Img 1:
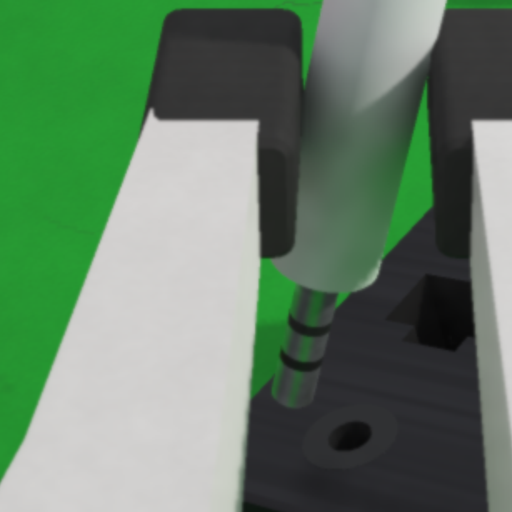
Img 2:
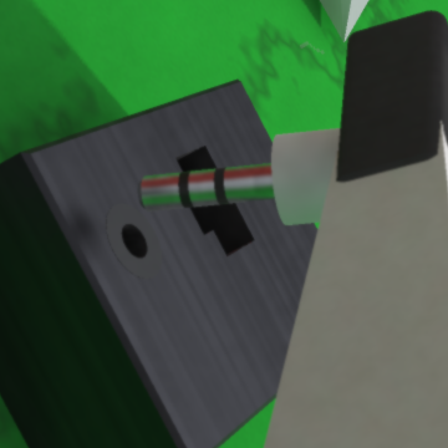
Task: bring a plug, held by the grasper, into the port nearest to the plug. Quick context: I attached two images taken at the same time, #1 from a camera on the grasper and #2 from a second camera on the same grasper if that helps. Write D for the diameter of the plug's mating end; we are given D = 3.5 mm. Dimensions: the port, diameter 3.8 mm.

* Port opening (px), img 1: (350, 436)
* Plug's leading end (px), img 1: (291, 398)
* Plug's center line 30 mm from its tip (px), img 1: (364, 85)
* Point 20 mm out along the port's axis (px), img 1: (289, 237)
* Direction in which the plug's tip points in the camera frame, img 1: [-0.20, 0.88, 0.44]
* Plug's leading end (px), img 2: (141, 194)
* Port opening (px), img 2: (134, 241)
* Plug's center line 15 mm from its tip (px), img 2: (292, 179)
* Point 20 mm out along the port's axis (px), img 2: (294, 158)
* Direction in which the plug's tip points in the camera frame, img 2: [-0.99, 0.10, 0.09]
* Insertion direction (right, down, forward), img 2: [-0.84, 0.40, 0.36]
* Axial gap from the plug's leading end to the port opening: 4.3 mm
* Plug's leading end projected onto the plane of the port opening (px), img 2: (108, 211)
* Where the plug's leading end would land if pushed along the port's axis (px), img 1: (304, 439)
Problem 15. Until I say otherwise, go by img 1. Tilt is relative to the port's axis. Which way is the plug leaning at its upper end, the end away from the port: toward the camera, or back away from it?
Toward the camera
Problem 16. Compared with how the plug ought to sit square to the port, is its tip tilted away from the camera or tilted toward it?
Away from the camera
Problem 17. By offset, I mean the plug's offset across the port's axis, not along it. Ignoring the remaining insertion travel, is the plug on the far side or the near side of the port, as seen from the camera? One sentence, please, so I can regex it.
It is on the far side.
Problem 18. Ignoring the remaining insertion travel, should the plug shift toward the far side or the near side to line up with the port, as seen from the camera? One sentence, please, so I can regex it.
It should shift toward the near side.
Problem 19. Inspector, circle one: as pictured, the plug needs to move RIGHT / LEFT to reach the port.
Right
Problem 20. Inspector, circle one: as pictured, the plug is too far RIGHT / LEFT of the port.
Left
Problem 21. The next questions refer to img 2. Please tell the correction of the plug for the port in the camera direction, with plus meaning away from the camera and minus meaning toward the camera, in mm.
+1.5 mm
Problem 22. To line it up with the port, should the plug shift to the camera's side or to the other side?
the other side
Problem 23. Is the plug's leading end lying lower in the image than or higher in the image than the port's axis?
Higher
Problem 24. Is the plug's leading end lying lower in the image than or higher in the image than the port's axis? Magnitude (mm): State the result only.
Higher, 3.8 mm
